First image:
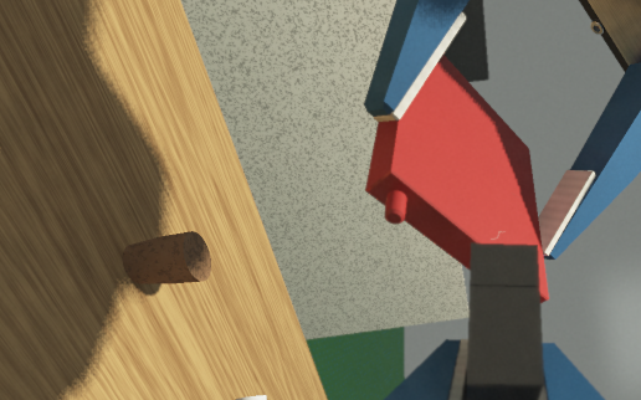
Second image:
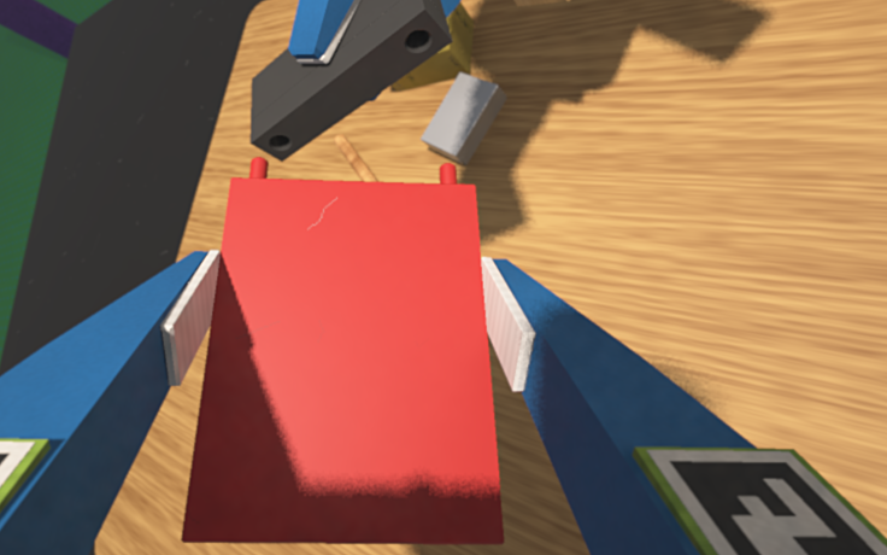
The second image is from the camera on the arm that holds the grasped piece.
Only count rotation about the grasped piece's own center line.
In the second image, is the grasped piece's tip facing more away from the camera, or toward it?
Away
